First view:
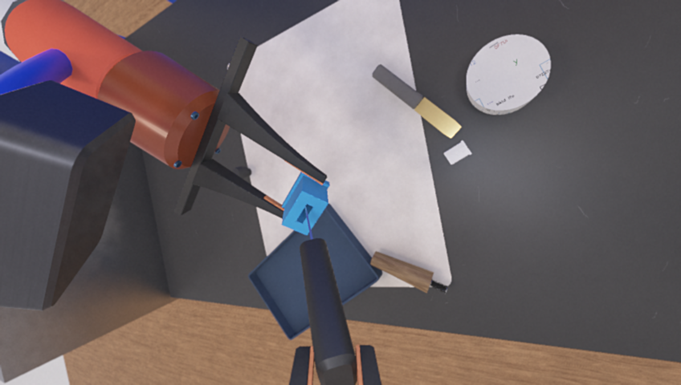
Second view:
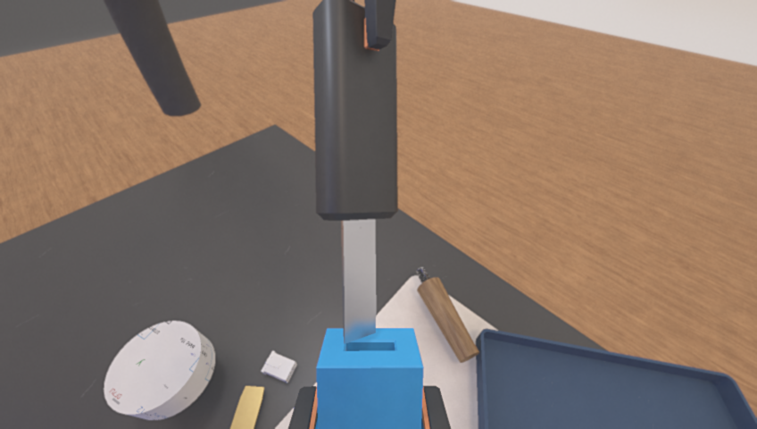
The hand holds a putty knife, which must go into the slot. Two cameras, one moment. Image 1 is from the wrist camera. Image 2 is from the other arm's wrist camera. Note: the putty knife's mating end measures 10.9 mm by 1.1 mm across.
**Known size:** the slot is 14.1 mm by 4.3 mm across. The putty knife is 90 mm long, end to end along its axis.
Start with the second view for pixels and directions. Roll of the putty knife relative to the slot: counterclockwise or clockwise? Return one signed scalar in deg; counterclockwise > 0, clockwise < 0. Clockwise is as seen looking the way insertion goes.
37.1
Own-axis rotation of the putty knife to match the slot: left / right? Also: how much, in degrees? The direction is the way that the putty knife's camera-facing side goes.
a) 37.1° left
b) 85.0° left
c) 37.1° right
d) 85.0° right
a
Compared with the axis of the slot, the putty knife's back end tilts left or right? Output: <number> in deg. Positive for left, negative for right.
0.9
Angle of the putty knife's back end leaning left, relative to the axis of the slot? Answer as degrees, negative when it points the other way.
0.9
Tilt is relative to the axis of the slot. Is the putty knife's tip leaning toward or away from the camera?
It's leaning toward the camera.
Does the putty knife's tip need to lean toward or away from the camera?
It needs to lean away from the camera.
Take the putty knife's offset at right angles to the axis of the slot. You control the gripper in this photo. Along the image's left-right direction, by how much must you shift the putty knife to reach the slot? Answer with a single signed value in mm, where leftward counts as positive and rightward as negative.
-2.9 mm
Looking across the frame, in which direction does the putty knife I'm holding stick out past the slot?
To the left.
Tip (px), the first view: [306, 213]
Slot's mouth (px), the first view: [304, 214]
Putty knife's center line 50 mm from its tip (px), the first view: [319, 279]
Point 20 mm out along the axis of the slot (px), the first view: [303, 235]
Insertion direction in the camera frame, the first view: [-0.09, -0.49, 0.87]
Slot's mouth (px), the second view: [370, 344]
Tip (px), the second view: [360, 337]
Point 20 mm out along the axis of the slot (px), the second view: [370, 279]
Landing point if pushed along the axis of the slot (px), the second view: [360, 345]
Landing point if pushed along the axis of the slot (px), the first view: [306, 211]
